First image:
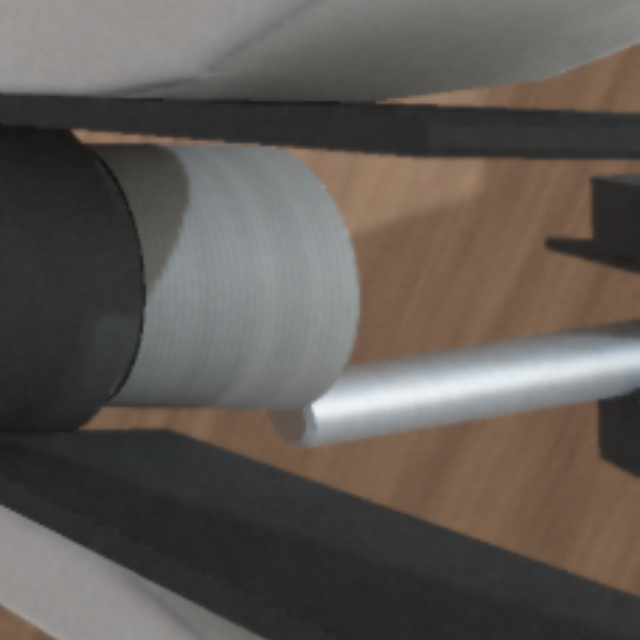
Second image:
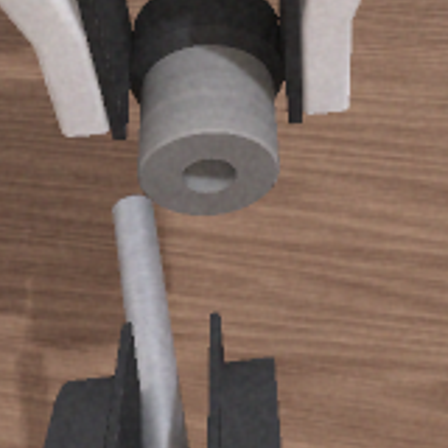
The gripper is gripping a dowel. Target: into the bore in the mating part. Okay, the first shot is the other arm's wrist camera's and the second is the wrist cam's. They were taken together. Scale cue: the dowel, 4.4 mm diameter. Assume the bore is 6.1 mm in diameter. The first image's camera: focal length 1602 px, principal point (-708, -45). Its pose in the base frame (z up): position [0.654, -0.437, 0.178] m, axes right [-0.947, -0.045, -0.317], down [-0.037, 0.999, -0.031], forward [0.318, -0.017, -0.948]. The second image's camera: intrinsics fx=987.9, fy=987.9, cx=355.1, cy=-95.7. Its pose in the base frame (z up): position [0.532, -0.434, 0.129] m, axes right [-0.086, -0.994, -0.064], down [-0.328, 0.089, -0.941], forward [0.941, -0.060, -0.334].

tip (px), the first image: (285, 413)
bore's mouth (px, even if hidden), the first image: (275, 275)
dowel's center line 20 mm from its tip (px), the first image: (579, 364)
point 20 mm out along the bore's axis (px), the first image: (594, 280)
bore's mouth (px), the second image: (209, 175)
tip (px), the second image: (132, 204)
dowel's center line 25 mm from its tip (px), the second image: (163, 435)
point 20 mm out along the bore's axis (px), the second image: (212, 348)
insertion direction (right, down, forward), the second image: [-0.13, -0.62, 0.77]
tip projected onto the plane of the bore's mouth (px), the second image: (132, 192)
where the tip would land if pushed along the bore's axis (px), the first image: (261, 412)
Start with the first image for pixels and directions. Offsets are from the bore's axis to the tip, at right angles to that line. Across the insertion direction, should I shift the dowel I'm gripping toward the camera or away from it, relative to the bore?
I should shift it toward the camera.
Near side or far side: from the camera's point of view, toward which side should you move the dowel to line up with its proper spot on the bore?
Near side
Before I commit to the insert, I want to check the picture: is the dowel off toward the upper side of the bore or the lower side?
It's off toward the lower side in the picture.
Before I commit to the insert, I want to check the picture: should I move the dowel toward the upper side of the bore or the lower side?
Move it toward the upper side in the picture.
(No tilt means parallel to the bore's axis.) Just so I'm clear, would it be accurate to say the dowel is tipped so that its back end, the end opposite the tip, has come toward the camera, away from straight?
No
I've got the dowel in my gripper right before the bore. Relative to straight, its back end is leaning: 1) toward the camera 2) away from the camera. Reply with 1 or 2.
2
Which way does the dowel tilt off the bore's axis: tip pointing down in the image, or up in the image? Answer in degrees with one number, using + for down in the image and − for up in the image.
9
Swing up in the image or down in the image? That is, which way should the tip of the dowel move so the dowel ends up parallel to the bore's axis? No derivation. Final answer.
up
